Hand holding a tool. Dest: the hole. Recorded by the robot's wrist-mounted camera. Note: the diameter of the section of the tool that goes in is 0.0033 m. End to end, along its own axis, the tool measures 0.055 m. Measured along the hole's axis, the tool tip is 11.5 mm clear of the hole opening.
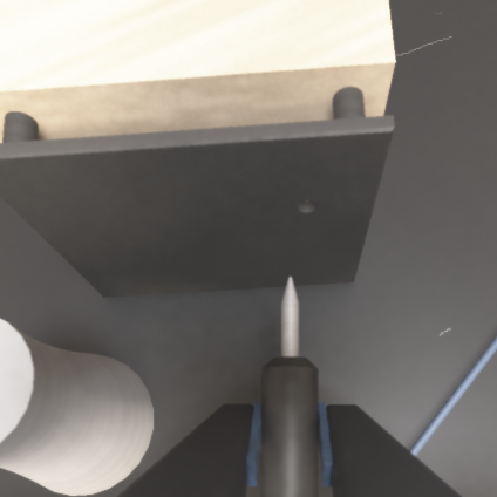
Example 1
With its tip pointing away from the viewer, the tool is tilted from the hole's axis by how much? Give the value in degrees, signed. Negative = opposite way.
-9

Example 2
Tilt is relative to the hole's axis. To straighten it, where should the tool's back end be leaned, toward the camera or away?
It should be leaned toward the camera.

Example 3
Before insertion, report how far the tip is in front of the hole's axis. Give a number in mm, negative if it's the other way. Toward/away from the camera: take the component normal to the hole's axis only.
-5

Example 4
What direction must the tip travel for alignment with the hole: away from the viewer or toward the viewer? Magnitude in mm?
5 mm toward

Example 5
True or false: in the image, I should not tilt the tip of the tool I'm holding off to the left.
False

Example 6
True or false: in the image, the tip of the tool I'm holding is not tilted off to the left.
True

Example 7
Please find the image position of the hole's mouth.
(307, 206)

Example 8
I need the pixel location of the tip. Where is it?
(290, 277)

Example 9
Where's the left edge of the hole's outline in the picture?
(296, 207)

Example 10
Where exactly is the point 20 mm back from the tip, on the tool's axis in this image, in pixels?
(289, 384)

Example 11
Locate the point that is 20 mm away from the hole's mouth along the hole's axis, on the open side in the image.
(313, 310)

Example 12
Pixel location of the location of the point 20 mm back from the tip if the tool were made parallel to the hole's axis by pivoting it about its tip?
(296, 381)

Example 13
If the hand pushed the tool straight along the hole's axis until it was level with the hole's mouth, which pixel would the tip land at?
(287, 221)
